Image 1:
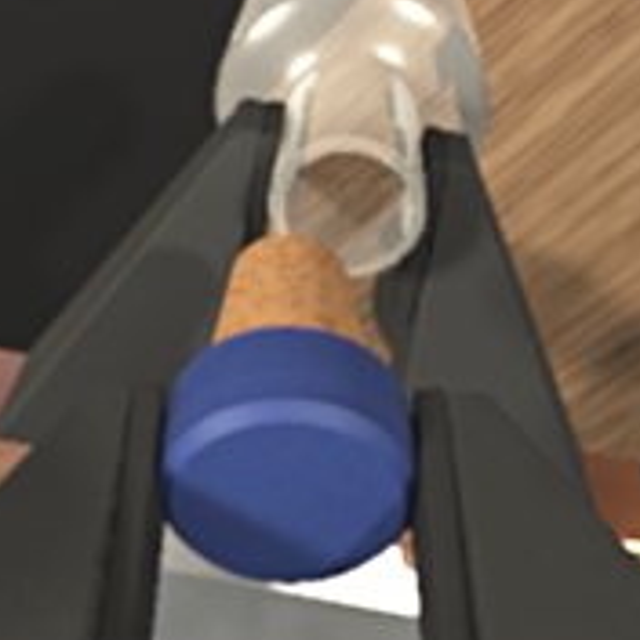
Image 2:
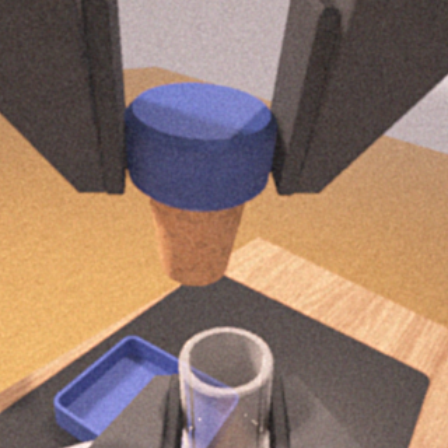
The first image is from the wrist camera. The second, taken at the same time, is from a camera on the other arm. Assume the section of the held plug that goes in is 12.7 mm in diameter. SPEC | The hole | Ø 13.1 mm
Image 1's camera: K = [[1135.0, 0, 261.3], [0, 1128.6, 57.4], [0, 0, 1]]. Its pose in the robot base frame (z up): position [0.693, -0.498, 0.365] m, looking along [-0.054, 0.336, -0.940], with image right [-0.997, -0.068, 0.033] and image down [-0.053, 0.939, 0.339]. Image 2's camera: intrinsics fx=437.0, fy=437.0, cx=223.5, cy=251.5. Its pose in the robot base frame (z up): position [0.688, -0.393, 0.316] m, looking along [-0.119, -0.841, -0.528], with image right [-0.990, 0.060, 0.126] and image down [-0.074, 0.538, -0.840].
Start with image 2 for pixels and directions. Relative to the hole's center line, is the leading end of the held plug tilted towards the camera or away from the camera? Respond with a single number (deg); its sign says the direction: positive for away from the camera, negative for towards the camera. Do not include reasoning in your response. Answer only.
9

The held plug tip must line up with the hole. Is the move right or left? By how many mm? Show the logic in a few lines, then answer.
Leading end at [194, 262], hole at [226, 358]
Gap along the axis ≈ 18.4 mm
Pushed straight in, it lands at [198, 351]
Its miss has a component of 27.8 px left
Scale that way ≈ 5.85 px/mm
Offset = 27.8 / 5.85 = 4.8 mm
Final answer: Right, 4.8 mm

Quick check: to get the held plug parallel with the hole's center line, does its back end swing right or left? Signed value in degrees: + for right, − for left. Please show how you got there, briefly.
Leading end at [194, 262]
20 mm back along its center line: [200, 138]
If it were straight, that would be at [189, 129]
The difference has a component of 12.1 px right
At about 8.14 px/mm, that's 12.1 / 8.14 = 1.5 mm
Its back end leans asin(1.5 / 20) = 4° that way, so its leading end points left
Final answer: -4

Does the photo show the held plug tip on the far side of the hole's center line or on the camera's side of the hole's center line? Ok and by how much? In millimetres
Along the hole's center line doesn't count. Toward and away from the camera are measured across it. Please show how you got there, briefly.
Image 2: leading end at [194, 262], hole at [226, 358]
Image 1: leading end at [290, 281], hole at [347, 210]
Let g be the gap along the axis, d the offset away from image 2's camera, and s the offset to the right in image 2
s ≈ -4.8 mm
In image 2 it looks 14.0 mm out along the axis: 0.7 g + 0.72 d + 0.03 s = 14.0
In image 1 it looks 6.3 mm out along the axis: 0.44 g - 0.89 d + 0.07 s = 6.3
Solving: g = 18.5 mm, d = 1.7 mm
Final answer: Far side, 1.7 mm
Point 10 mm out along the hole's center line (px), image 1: [345, 258]
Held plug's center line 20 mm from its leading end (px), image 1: [288, 463]
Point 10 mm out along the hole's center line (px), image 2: [226, 312]
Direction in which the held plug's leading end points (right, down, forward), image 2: [-0.08, 0.76, 0.65]
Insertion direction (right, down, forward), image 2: [0.00, 0.85, 0.53]
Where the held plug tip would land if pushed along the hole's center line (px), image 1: [302, 189]

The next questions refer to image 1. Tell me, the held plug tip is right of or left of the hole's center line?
Left

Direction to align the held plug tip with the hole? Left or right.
Right

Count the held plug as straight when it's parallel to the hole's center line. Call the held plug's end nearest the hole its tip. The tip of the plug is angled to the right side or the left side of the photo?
It is angled to the left side.
